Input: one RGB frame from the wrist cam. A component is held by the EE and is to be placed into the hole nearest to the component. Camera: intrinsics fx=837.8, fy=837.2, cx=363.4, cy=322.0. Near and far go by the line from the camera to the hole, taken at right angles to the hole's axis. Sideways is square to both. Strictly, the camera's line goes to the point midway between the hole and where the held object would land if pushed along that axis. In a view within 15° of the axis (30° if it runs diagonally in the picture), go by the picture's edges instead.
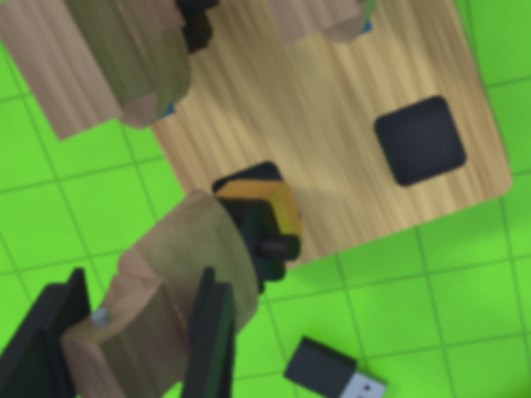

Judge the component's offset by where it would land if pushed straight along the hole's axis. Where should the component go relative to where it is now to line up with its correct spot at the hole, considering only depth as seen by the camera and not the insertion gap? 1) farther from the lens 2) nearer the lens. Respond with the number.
1
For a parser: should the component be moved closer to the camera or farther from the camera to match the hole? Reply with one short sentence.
It should be moved farther from the camera.
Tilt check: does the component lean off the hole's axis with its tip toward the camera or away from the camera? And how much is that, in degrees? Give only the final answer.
toward, 22°
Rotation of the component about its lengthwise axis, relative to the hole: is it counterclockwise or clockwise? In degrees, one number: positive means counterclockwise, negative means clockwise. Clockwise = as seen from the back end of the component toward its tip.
-13
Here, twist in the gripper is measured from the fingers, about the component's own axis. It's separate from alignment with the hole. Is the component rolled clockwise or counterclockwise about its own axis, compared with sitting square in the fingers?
counterclockwise
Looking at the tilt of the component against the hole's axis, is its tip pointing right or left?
right
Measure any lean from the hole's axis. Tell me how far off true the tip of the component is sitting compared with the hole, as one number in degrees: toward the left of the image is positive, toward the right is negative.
-10°
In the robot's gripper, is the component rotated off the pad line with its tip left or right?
right
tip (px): (272, 206)
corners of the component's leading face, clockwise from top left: (240, 180), (289, 181), (304, 233), (257, 229)
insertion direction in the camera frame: [0.10, -0.47, 0.88]
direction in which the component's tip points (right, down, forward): [0.43, -0.61, 0.66]
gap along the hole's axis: 9.4 mm
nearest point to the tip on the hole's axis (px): (248, 216)
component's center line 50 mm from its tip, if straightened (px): (225, 290)
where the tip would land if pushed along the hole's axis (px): (279, 194)
